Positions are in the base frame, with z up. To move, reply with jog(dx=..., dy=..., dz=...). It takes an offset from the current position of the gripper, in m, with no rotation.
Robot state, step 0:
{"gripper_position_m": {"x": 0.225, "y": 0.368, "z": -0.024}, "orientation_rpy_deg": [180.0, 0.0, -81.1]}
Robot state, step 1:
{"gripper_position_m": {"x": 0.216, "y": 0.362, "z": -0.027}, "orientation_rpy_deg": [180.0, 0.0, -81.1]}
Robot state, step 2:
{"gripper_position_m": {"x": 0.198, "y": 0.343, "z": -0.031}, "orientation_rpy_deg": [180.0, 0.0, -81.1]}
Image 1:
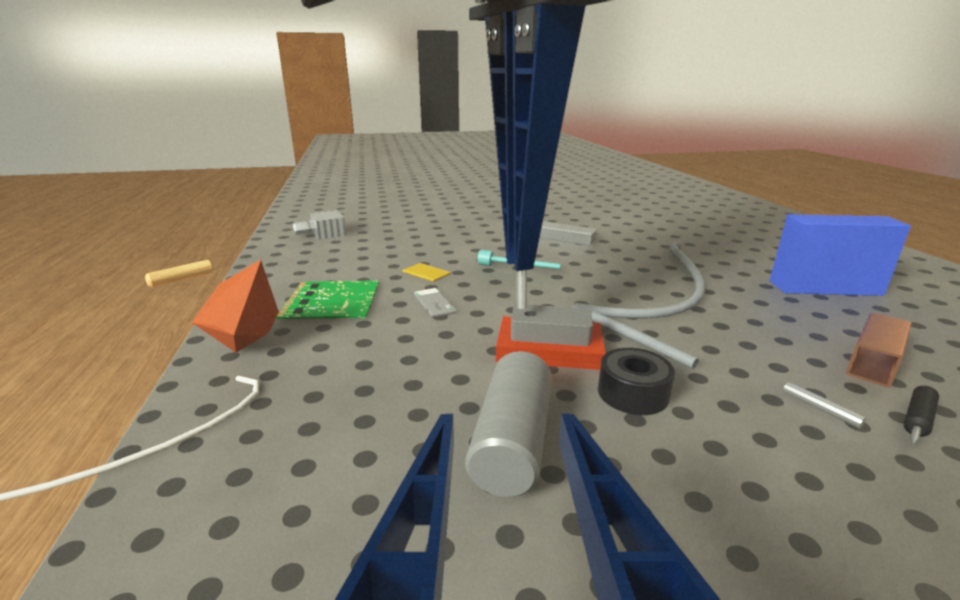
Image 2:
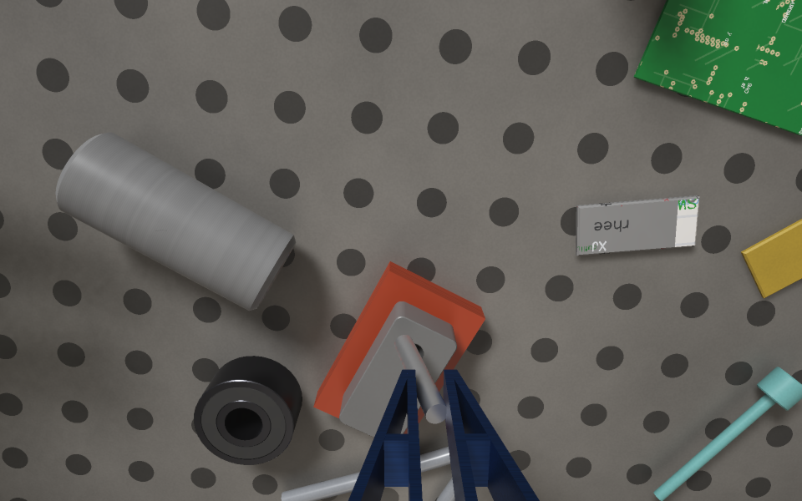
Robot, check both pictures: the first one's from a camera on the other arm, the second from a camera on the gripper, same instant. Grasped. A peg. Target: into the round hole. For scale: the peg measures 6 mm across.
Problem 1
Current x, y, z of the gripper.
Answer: {"x": 0.198, "y": 0.343, "z": -0.031}

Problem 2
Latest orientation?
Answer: [180.0, 0.0, -81.1]

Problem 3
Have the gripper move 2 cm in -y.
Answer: jog(dx=0.000, dy=-0.020, dz=0.000)
